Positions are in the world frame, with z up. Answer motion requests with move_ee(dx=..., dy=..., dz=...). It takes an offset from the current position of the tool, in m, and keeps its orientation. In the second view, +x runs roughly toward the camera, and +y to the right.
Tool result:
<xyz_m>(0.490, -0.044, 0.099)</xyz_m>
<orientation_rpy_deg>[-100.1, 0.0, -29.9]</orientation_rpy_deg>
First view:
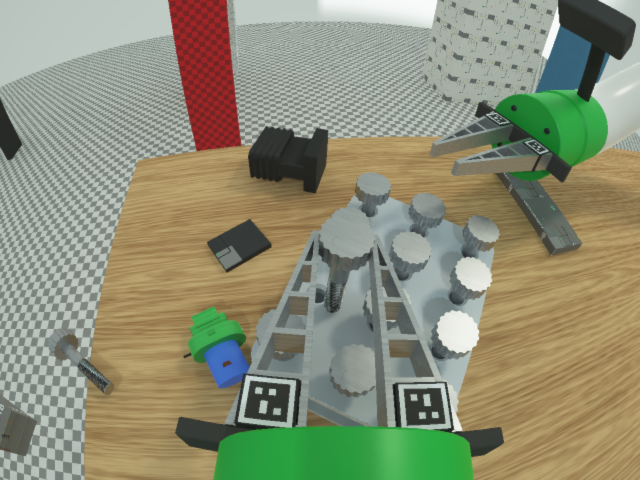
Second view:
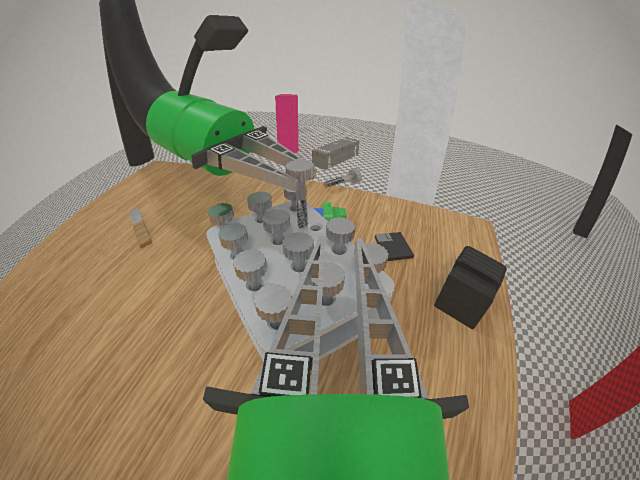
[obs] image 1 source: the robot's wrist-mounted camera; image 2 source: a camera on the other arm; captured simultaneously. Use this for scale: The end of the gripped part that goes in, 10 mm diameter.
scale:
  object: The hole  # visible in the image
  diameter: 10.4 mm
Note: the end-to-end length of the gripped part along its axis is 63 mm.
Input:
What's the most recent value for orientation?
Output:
[-100.1, 0.0, -29.9]
